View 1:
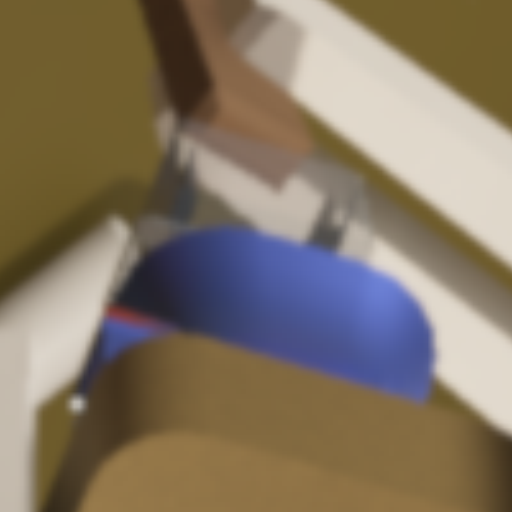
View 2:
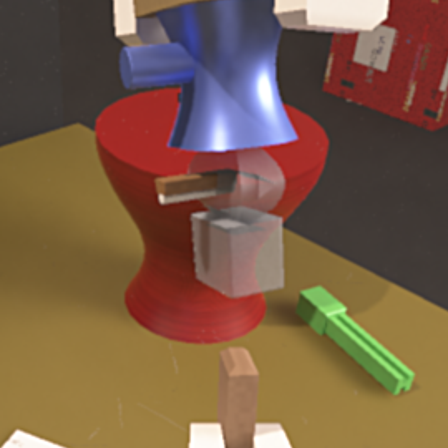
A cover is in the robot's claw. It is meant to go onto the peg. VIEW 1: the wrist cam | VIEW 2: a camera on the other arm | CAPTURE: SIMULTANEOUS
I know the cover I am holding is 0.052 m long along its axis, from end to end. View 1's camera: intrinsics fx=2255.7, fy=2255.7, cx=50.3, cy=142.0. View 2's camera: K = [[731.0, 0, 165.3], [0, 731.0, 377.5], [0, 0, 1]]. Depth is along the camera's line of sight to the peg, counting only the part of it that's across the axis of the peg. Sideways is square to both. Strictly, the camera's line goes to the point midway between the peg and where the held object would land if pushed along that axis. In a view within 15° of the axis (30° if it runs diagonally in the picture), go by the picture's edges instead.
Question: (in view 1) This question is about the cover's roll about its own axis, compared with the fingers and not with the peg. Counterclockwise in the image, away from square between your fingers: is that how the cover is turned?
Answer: No

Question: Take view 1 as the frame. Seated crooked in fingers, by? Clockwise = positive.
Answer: +18.4°

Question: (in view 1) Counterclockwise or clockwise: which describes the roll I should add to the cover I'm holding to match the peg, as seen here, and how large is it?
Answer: Clockwise, 15.6°.

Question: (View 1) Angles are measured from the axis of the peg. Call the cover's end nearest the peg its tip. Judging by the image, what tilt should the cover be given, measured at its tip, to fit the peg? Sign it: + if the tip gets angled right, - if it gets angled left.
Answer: -6.0°

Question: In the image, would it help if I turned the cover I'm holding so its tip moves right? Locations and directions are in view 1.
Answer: No

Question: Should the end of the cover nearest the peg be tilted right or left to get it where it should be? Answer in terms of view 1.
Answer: left

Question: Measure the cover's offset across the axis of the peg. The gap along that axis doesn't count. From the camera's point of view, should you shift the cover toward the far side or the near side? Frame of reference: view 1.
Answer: The far side

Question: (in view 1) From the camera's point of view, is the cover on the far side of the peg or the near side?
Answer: The near side

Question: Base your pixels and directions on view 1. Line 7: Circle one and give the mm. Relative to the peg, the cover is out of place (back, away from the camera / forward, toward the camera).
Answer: Forward, toward the camera, 1.6 mm

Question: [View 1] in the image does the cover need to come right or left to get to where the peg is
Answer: right
